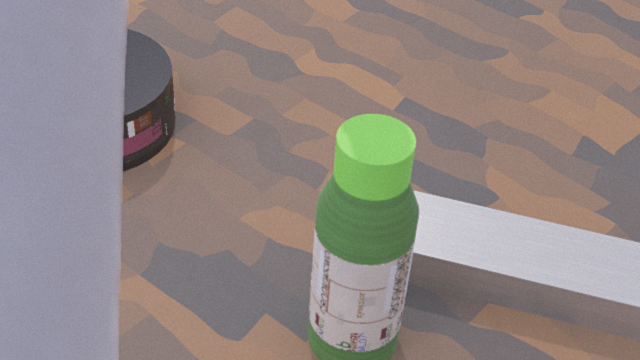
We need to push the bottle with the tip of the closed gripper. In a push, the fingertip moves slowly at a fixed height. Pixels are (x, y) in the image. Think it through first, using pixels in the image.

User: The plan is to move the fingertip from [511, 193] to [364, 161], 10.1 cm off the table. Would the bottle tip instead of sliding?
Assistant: Center of mass: [362, 257]
The push is 10.1 cm up, and the edge of the base is 1.9 cm past the center of mass.
Tipping takes table friction over about 0.2, and most tables have more.
Answer: Yes.
